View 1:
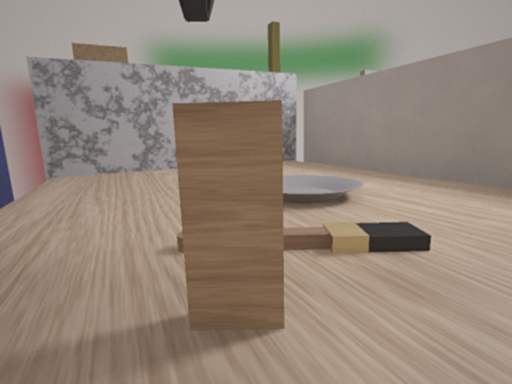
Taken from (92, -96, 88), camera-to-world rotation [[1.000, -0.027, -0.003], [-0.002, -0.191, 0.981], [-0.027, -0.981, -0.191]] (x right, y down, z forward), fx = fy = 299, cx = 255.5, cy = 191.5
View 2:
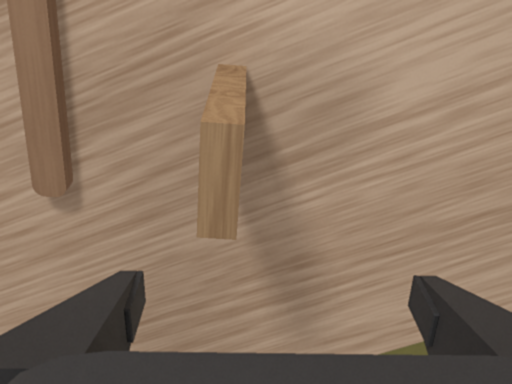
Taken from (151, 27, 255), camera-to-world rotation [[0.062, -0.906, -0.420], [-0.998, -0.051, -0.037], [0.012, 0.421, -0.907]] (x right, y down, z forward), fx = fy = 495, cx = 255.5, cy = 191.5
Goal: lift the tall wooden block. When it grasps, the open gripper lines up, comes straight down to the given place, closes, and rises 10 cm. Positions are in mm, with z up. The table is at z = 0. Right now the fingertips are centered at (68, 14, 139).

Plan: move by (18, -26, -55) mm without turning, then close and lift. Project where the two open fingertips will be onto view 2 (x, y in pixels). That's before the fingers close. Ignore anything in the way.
(242, 161) and (444, 165)

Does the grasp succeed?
No

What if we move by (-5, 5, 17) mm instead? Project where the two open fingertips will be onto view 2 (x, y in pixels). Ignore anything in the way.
(110, 342) and (405, 346)
